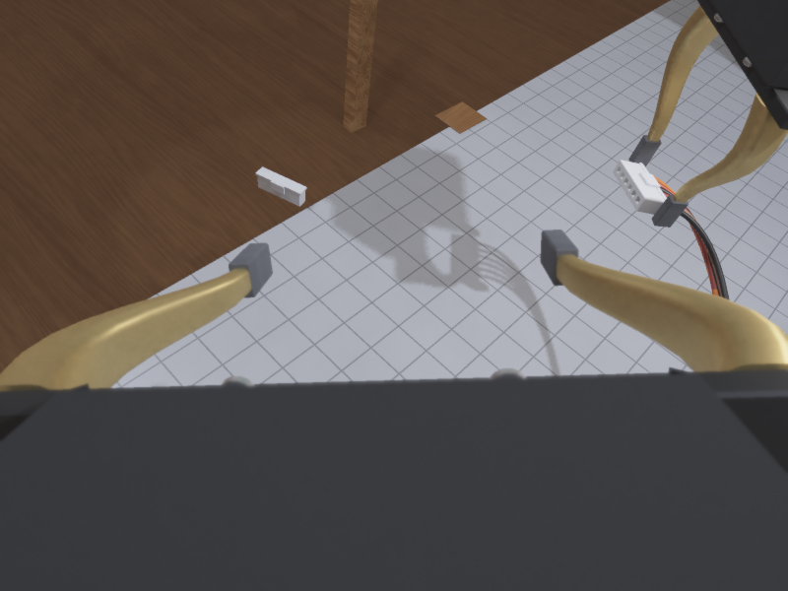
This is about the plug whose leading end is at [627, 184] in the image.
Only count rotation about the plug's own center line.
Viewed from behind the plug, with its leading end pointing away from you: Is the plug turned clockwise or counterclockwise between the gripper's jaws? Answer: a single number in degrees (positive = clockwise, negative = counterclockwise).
10.8

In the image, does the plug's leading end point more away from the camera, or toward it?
Toward

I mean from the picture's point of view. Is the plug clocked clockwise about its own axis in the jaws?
No
